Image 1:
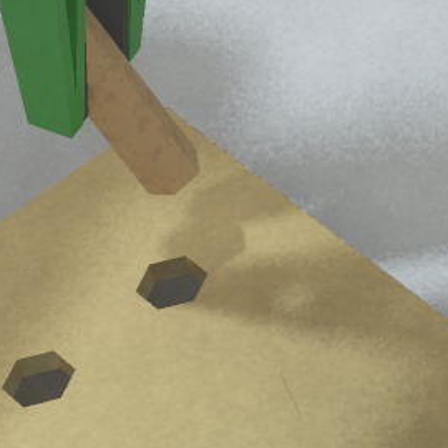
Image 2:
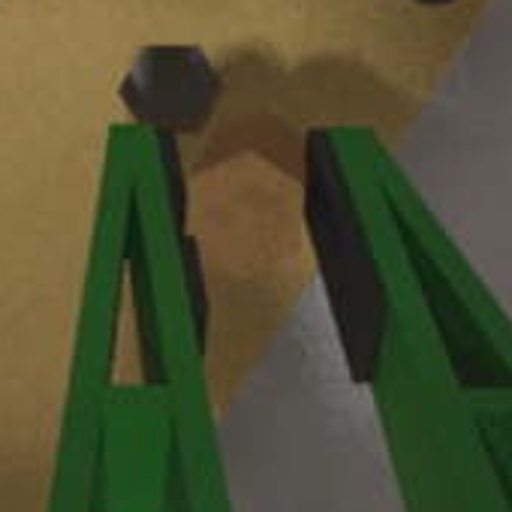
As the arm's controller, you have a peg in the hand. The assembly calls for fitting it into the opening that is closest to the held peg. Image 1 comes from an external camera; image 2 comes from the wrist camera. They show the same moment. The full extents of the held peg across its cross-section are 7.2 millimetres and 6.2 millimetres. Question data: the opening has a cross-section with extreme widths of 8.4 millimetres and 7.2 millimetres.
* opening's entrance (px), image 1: (171, 282)
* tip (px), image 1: (173, 172)
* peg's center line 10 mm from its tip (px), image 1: (129, 115)
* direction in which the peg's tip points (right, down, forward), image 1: [0.37, 0.62, 0.70]
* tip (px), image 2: (258, 158)
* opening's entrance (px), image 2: (171, 90)
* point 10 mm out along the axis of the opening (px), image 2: (175, 137)
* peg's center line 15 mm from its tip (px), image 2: (252, 184)
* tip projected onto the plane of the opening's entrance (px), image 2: (246, 98)
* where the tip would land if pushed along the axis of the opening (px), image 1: (196, 247)

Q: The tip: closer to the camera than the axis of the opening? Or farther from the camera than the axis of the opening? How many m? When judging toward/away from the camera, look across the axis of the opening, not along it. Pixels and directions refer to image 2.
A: 0.0015 m farther

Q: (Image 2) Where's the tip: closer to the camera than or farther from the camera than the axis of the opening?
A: farther

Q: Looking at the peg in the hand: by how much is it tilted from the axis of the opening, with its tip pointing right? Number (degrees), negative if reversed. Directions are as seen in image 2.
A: 4

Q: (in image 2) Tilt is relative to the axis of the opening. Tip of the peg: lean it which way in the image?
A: Left

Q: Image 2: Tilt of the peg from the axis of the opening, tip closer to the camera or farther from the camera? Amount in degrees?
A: 16° farther

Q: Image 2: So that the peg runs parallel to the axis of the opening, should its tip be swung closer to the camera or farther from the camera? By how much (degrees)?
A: 16° closer
